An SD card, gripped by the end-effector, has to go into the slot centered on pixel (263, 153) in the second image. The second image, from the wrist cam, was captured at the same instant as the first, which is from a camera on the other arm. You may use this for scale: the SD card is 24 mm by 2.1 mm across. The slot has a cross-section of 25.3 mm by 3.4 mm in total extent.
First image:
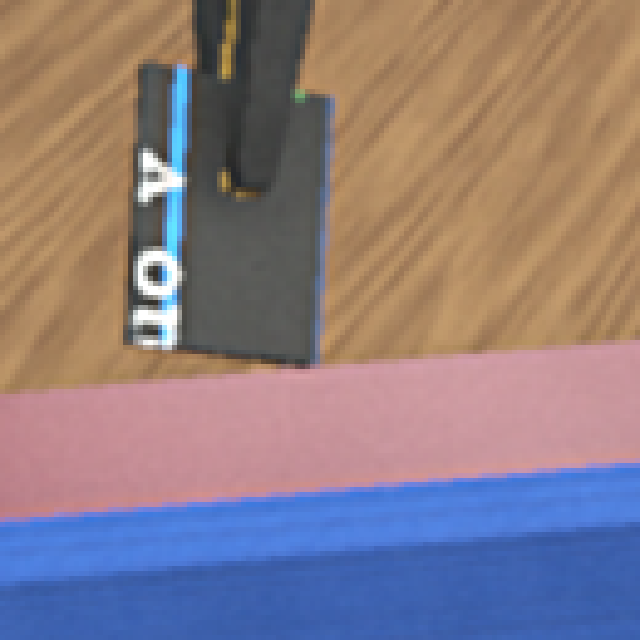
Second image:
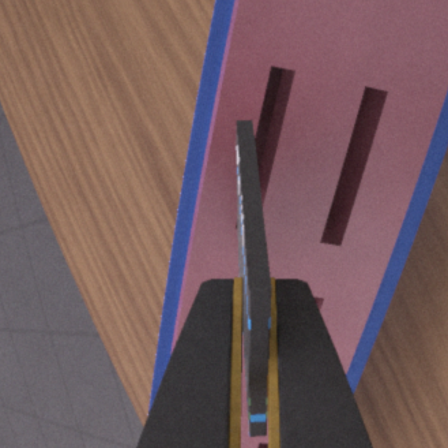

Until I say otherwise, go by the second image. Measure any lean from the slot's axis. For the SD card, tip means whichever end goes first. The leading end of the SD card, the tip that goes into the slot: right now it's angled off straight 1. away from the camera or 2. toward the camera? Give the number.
2
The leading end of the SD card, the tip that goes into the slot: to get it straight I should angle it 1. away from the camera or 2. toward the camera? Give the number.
1
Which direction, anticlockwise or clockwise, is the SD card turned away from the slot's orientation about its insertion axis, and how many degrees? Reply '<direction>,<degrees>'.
anticlockwise,12
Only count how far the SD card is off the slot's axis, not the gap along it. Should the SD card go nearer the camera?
Yes
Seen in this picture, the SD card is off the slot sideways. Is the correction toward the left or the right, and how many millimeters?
Toward the right, 3.2 mm
